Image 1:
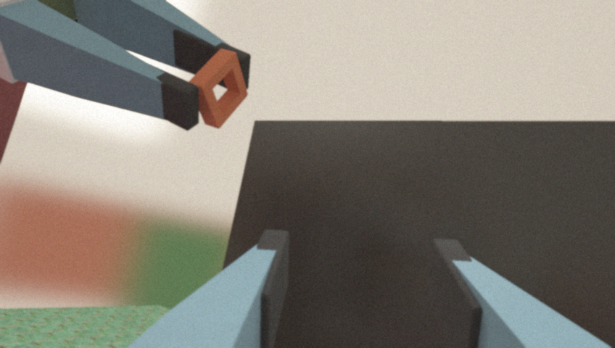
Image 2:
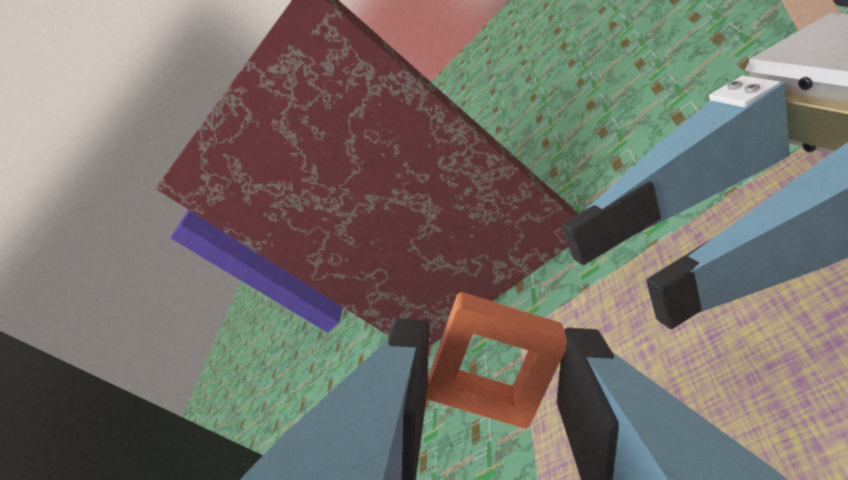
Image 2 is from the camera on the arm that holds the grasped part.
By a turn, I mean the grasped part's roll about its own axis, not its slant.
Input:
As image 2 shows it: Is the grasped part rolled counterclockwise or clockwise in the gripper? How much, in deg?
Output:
Clockwise, 15°
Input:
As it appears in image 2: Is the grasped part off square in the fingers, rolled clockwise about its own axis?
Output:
Yes
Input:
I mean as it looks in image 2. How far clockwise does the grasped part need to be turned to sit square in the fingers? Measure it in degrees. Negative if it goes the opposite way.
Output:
-15
